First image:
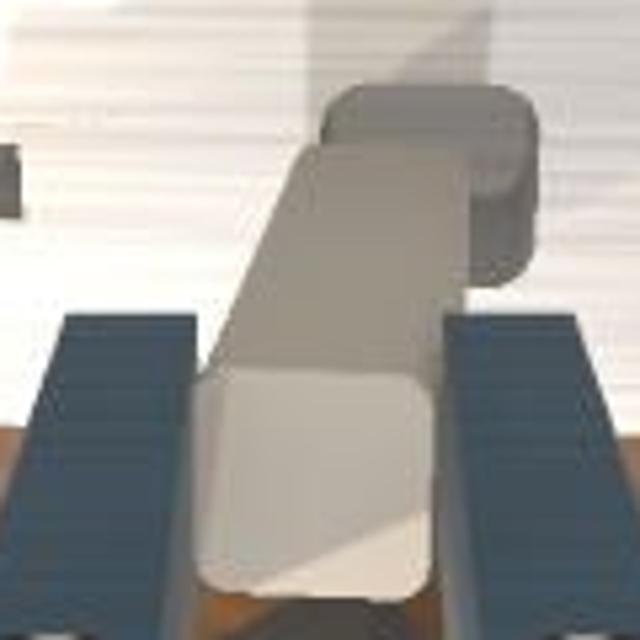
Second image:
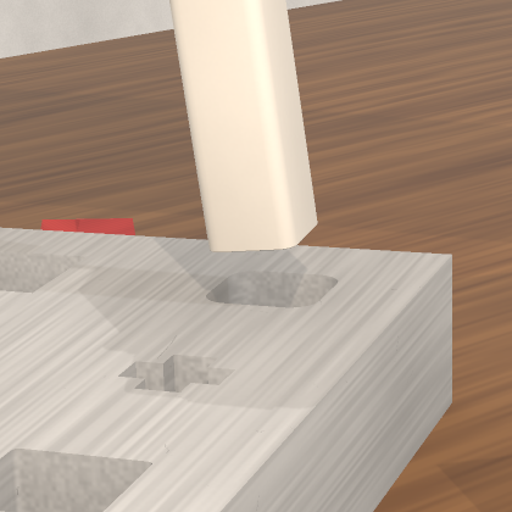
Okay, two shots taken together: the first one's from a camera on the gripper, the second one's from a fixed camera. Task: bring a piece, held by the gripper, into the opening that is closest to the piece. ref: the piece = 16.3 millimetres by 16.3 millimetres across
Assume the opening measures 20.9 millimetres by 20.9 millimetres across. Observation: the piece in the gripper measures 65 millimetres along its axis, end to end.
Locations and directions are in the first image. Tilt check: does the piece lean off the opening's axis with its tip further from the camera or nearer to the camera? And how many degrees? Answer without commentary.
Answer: Further, 6°
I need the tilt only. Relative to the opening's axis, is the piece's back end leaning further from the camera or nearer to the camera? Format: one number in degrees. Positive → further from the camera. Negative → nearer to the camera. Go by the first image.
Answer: -6
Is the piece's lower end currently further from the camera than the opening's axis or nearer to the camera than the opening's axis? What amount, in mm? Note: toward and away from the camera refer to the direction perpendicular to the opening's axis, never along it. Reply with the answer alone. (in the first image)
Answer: Further, 0.3 mm
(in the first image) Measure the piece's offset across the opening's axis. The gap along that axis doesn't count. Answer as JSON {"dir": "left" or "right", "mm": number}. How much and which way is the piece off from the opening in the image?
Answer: {"dir": "left", "mm": 4.5}
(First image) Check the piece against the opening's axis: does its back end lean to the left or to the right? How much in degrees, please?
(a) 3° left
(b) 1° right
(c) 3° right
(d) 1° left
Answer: a
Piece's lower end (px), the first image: (380, 230)
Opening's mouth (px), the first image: (429, 187)
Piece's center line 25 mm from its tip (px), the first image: (359, 310)
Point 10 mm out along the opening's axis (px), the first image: (429, 225)
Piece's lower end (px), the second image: (264, 236)
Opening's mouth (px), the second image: (272, 288)
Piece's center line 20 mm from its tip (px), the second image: (247, 127)
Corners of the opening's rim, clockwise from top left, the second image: (198, 301), (237, 269), (344, 276), (310, 309)
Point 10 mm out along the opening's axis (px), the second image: (270, 235)
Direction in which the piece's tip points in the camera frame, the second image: [0.16, 0.93, 0.32]
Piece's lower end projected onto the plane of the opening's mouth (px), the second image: (265, 295)
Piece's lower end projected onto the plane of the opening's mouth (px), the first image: (382, 189)
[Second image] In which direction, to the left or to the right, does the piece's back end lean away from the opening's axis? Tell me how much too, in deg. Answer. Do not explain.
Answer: Left, 7°
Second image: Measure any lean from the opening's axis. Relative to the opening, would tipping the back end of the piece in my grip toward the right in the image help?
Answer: Yes
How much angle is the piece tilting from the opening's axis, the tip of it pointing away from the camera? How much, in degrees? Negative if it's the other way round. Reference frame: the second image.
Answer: 1
